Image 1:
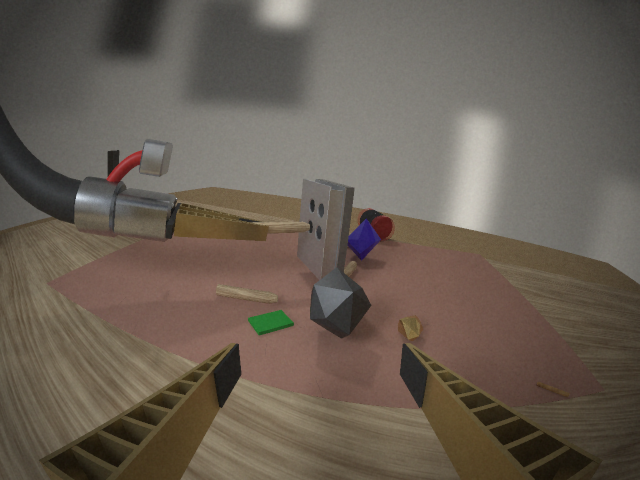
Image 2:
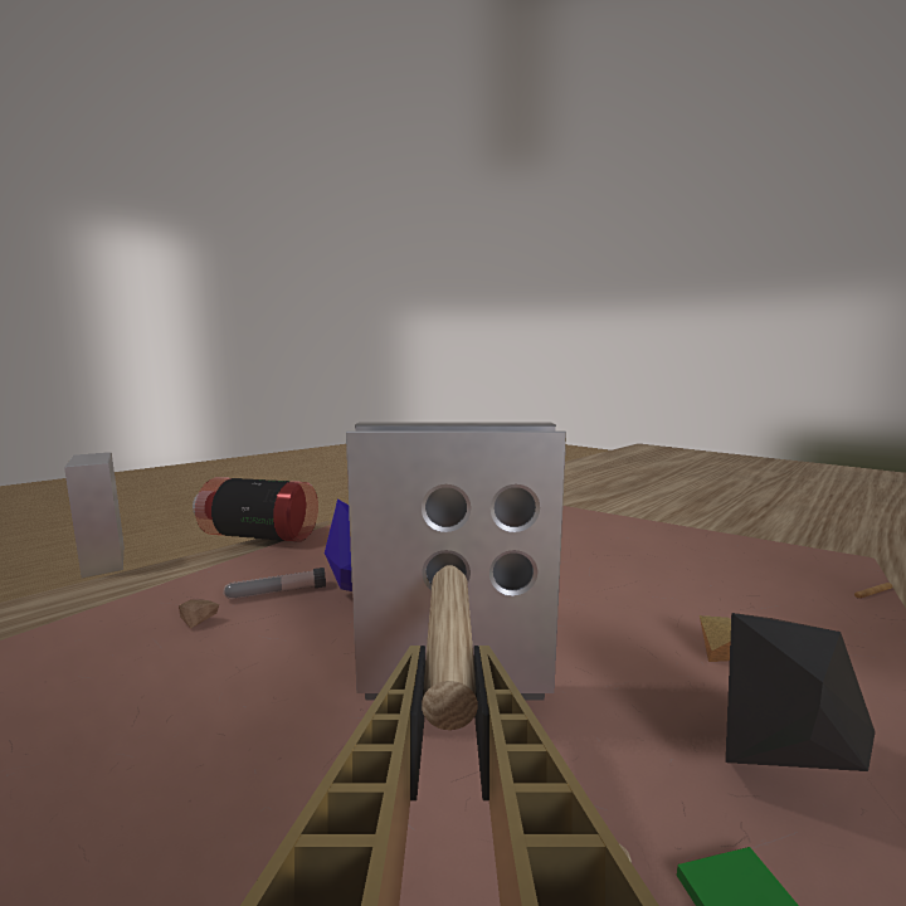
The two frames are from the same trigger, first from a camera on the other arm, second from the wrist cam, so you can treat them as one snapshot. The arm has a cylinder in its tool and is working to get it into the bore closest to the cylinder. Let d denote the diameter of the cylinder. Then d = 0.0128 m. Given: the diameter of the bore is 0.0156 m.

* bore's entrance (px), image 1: (309, 226)
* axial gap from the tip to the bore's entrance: 0.18 cm
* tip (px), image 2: (449, 574)
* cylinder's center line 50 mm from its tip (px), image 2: (449, 657)
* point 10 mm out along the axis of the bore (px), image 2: (446, 585)
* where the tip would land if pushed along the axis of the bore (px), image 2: (449, 572)
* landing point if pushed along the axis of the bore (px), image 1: (310, 226)
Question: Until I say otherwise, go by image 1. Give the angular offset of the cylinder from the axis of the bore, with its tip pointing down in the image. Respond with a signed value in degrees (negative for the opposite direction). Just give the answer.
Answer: 0
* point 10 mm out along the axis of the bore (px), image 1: (301, 226)
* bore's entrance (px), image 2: (446, 573)
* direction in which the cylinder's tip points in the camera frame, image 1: [0.91, -0.04, 0.42]
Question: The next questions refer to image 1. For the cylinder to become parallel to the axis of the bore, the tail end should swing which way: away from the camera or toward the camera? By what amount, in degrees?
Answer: 0°
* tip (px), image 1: (308, 226)
